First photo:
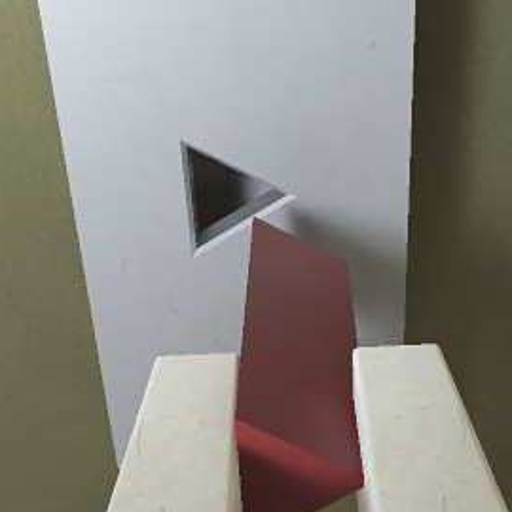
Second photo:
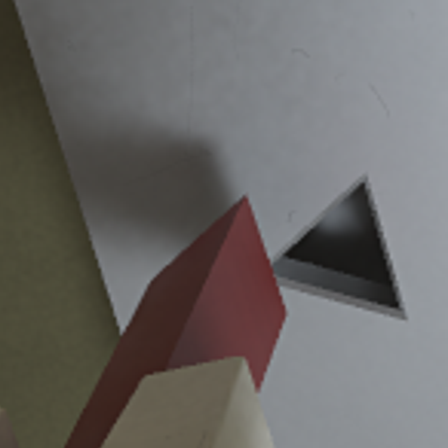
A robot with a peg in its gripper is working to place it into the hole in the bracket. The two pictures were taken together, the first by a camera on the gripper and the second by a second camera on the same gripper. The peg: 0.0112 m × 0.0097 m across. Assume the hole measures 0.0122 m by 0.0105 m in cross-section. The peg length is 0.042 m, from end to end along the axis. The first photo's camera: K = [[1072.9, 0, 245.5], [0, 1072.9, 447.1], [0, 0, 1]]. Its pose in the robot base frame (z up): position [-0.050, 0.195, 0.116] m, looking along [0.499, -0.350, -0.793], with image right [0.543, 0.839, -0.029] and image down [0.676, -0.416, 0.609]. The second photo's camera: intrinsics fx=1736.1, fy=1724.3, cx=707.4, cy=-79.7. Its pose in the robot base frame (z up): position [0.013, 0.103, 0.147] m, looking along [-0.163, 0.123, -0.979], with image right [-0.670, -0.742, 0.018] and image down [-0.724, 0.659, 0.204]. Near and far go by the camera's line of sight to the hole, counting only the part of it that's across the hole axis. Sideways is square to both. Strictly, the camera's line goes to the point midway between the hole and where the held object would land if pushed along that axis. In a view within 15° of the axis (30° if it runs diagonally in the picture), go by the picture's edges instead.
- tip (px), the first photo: (286, 265)
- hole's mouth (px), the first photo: (223, 199)
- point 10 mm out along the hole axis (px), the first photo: (218, 241)
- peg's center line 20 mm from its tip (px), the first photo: (285, 348)
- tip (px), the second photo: (228, 262)
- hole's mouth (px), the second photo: (341, 257)
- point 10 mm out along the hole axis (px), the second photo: (317, 306)
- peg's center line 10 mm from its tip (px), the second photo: (199, 328)
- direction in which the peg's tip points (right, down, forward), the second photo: [-0.04, -0.31, 0.95]
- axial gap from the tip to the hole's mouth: 7.4 mm
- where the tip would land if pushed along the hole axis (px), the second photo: (250, 227)
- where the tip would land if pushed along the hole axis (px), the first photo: (286, 233)
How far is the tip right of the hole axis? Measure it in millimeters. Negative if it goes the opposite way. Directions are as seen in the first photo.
7.2
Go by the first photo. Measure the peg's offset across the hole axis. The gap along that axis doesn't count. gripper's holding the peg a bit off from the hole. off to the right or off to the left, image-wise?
to the right
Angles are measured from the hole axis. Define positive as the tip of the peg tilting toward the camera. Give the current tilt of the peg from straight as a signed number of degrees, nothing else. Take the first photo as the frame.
-6
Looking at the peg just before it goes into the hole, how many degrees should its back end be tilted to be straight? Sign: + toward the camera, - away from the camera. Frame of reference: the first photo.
-6°
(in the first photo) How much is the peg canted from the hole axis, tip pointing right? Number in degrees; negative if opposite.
1
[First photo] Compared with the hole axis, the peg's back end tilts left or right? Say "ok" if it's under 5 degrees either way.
ok
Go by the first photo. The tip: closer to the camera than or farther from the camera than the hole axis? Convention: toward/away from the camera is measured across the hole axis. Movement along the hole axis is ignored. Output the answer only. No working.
farther
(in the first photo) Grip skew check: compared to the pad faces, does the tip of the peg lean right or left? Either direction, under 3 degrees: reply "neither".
neither
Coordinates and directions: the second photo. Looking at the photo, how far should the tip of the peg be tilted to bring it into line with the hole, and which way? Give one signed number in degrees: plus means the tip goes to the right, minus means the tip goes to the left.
4°
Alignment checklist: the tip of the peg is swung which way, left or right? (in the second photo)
left
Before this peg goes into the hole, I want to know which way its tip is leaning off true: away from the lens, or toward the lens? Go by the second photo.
Toward the lens
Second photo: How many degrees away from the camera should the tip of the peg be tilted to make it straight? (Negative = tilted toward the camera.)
5°
